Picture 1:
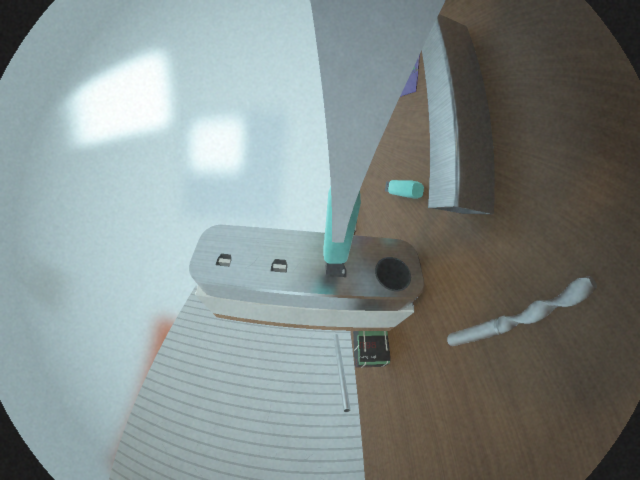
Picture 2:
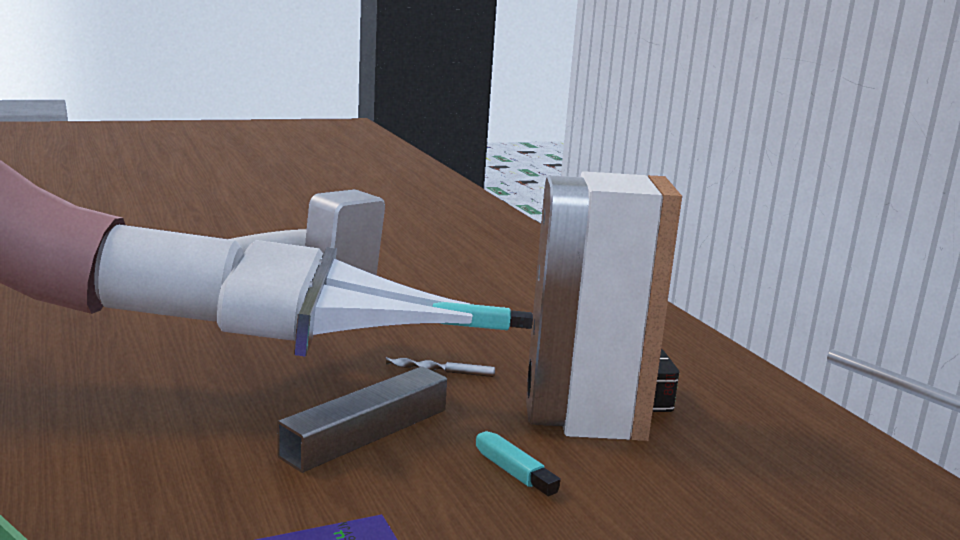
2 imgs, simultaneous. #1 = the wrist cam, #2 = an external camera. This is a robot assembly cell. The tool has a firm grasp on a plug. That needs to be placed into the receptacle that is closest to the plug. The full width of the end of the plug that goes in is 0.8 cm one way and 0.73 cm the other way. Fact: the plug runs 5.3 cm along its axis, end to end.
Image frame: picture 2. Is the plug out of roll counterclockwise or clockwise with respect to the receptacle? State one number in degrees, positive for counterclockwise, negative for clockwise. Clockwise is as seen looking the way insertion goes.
6
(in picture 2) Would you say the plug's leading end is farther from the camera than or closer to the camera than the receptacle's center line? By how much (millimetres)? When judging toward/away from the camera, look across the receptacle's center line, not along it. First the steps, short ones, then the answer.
Picture 2: leading end at [531, 321], receptacle at [534, 326]
Picture 1: leading end at [333, 268], receptacle at [338, 270]
Let g be the gap along the axis, d the offset away from picture 2's camera, and s the offset downward in picture 2
s ≈ -2.7 mm
In picture 2 it looks 1.4 mm out along the axis: 1.0 g + 0.09 d = 1.4
In picture 1 it looks 0.2 mm out along the axis: 0.51 g - 0.68 d + 0.52 s = 0.2
Solving: g = 1.5 mm, d = -1.2 mm
So: Closer, 1.2 mm
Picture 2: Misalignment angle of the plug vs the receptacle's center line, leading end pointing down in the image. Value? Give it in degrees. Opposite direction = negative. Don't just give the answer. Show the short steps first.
Leading end at [531, 321]
30 mm back along its center line: [475, 316]
If it were straight, that would be at [474, 318]
The difference has a component of 2.3 px up in the image
At about 1.91 px/mm, that's 2.3 / 1.91 = 1.2 mm
Its back end leans asin(1.2 / 30) = 2° that way, so its leading end points down in the image
So: 2
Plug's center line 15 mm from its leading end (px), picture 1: [335, 251]
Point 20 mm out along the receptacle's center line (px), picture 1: [345, 247]
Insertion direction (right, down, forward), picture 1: [-0.09, 0.60, 0.79]
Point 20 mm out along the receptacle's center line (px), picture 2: [496, 324]
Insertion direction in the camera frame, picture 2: [1.00, 0.06, 0.03]
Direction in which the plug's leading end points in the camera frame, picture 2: [0.99, 0.10, 0.06]
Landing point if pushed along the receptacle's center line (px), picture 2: [534, 321]
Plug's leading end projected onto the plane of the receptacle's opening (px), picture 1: [332, 269]
